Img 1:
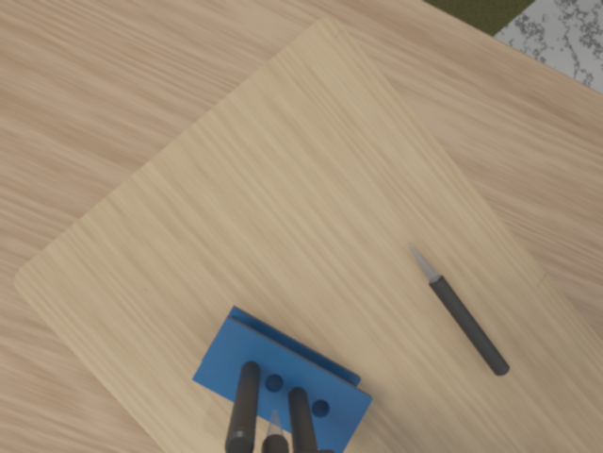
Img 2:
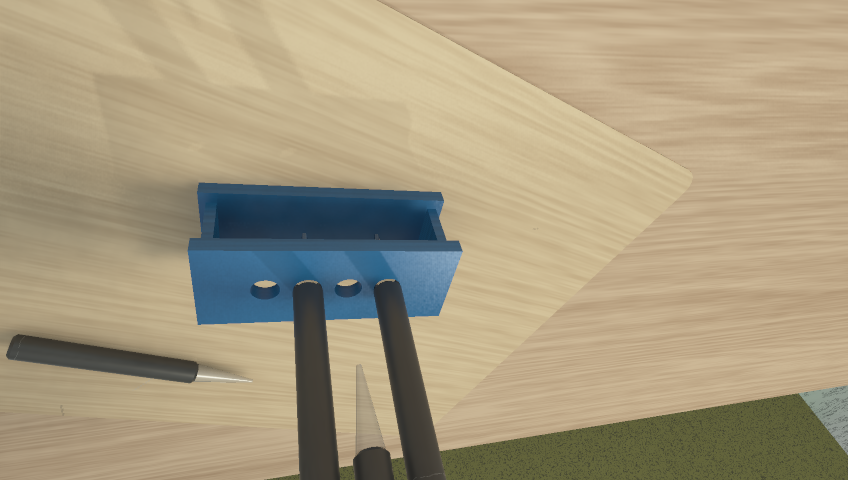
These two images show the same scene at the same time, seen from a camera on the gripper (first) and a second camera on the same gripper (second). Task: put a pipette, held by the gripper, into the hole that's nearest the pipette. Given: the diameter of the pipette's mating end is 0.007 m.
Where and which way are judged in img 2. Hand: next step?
It's lined up and straight, so guide it straight in.

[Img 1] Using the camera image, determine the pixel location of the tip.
(274, 411)

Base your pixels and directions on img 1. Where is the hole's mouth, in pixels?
(274, 383)

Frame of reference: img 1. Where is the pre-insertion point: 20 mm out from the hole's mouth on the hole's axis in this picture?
(274, 404)

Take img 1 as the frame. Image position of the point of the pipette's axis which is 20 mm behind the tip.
(275, 440)

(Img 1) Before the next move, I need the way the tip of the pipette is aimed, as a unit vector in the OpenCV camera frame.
[-0.07, 0.00, 1.00]

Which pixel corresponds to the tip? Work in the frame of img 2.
(358, 365)

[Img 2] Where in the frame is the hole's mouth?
(348, 288)

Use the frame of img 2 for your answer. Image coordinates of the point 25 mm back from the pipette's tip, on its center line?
(372, 462)

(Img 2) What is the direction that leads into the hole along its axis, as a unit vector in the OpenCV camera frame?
[-0.21, -0.69, 0.69]

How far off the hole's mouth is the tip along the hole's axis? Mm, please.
26 mm

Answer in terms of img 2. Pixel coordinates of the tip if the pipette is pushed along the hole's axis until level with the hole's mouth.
(348, 288)

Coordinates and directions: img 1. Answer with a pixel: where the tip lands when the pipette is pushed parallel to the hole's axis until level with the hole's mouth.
(274, 383)
